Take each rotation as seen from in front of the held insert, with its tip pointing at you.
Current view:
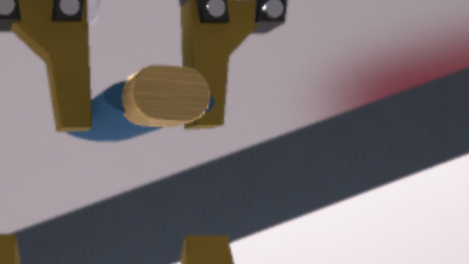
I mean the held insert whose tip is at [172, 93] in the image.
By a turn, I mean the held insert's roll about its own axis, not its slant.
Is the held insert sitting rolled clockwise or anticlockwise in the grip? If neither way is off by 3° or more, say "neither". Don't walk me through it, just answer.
Clockwise

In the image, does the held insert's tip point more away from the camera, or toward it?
Toward
